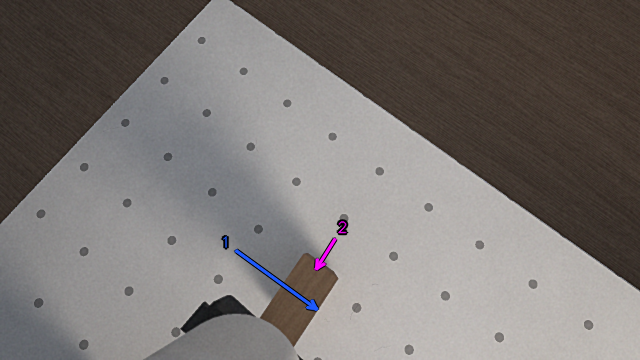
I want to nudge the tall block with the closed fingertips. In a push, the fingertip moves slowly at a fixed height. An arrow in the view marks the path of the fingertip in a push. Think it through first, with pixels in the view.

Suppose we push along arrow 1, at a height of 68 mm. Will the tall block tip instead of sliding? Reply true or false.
Center of mass: (301, 293)
Path: (236, 251) to (316, 308)
The push is 68 mm up, and the edge of the base is 15 mm past the center of mass.
Tipping takes table friction over about 0.2, and most tables have more.
Answer: true
